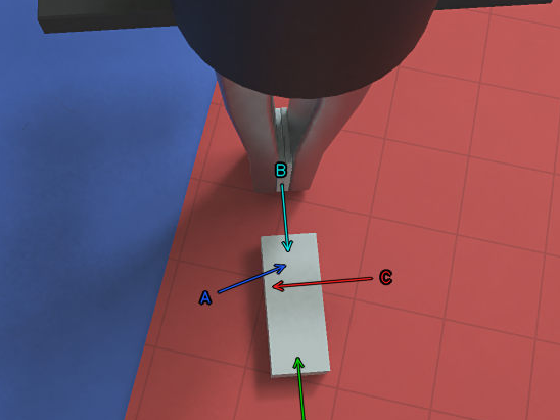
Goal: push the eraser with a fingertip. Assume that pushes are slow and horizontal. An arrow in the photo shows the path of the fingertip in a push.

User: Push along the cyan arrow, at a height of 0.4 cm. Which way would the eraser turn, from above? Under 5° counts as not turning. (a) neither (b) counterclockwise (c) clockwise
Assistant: a
